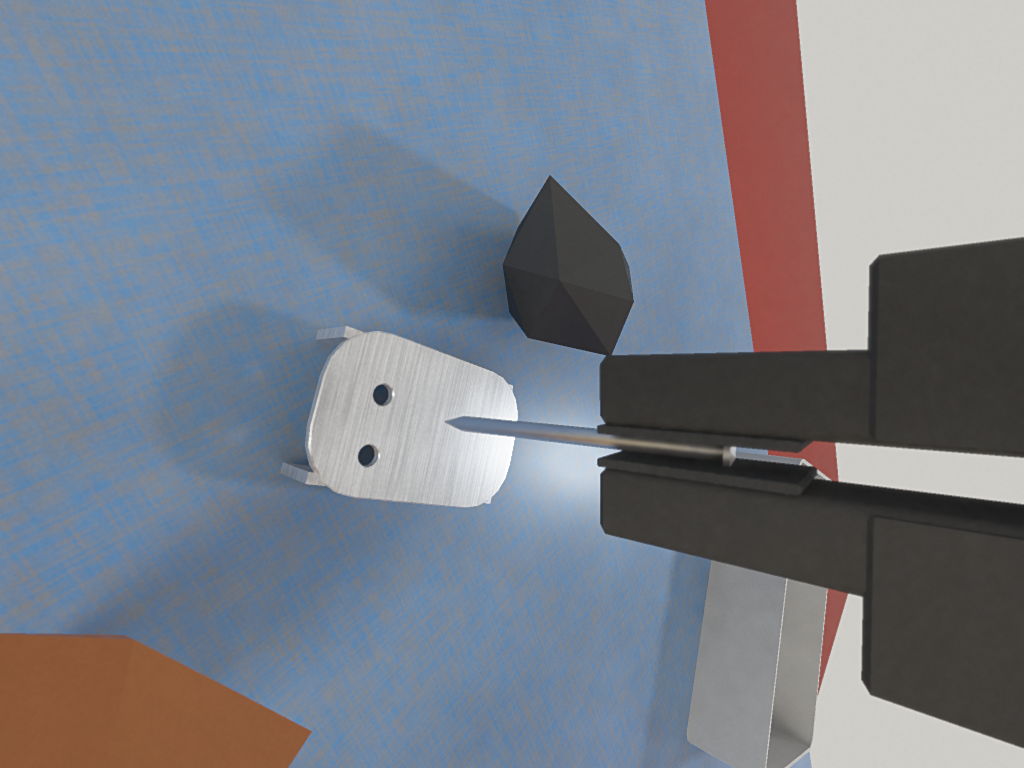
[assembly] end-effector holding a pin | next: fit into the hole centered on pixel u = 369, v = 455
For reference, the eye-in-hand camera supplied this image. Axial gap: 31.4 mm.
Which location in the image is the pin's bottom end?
(445, 421)

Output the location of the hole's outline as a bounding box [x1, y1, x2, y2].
[358, 444, 379, 467]

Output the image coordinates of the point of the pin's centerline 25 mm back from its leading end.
(544, 432)

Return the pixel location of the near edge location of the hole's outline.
(359, 454)

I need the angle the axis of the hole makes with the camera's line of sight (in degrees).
29.7 deg

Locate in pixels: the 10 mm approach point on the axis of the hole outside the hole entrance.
(388, 460)

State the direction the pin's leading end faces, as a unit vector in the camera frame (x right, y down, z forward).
[-0.86, -0.04, 0.51]

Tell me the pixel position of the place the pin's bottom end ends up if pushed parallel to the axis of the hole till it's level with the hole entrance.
(374, 412)

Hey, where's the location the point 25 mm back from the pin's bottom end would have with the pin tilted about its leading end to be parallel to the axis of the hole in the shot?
(525, 431)

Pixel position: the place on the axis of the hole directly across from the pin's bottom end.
(438, 473)

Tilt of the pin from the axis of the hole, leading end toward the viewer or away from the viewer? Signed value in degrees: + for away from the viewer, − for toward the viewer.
-14.4

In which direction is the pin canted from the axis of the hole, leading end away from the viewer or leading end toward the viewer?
toward

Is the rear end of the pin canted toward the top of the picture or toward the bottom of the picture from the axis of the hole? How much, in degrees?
up, 2.1 deg
